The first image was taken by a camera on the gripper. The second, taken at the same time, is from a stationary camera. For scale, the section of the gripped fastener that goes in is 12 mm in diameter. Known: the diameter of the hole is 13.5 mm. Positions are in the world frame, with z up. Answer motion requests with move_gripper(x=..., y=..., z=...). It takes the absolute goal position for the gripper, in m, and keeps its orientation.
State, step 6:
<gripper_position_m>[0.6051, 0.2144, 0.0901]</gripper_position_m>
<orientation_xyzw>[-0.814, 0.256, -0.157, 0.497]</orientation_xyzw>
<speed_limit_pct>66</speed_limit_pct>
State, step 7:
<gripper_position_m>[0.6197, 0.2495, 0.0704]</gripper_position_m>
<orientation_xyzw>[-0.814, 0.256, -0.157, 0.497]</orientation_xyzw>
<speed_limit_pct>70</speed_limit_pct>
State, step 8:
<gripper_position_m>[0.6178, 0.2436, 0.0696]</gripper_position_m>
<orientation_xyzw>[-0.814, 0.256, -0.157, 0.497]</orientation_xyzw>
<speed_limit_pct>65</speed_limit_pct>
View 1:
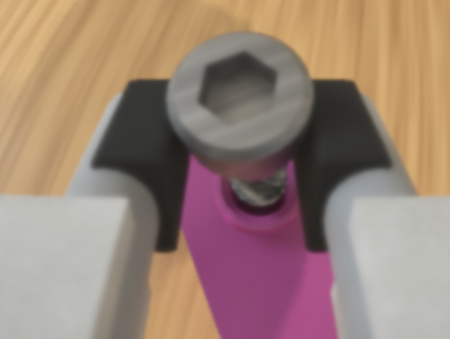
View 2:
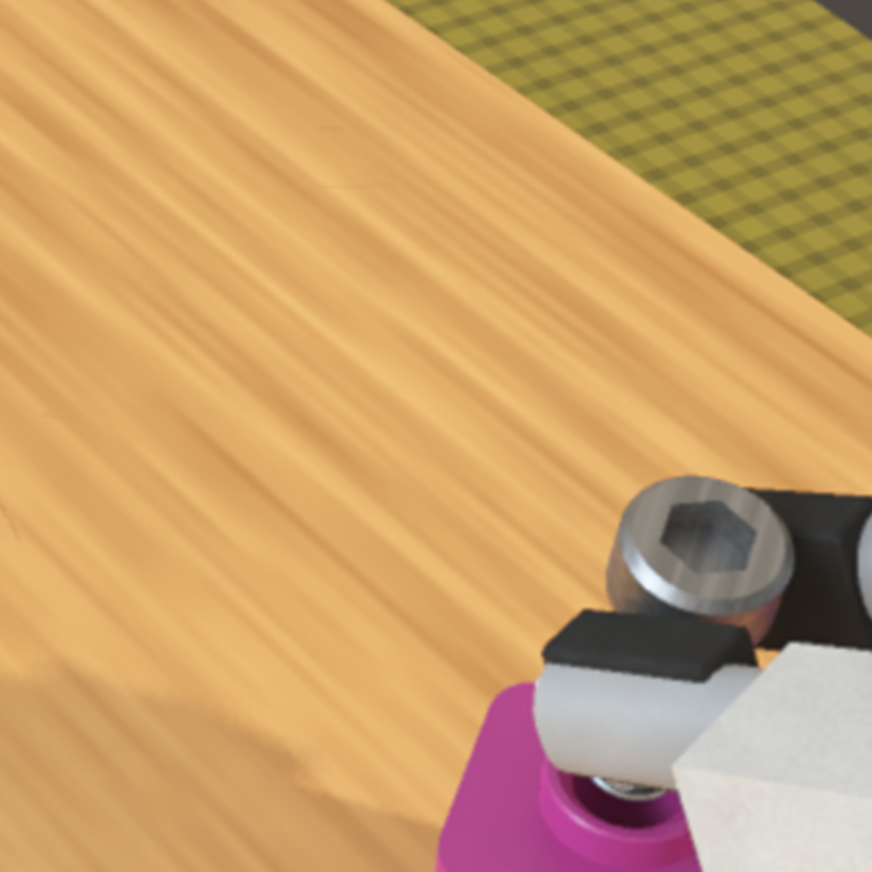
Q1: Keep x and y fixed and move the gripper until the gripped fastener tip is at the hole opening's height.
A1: move_gripper(x=0.6178, y=0.2436, z=0.0674)

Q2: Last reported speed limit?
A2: 65%

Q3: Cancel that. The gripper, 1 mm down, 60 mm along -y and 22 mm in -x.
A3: move_gripper(x=0.5958, y=0.1836, z=0.0686)
